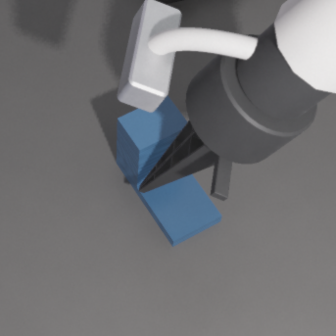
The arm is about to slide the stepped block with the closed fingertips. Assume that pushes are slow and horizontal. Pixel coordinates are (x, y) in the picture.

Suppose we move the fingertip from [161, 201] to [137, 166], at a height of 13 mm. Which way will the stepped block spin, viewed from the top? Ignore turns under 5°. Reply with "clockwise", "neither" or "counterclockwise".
clockwise
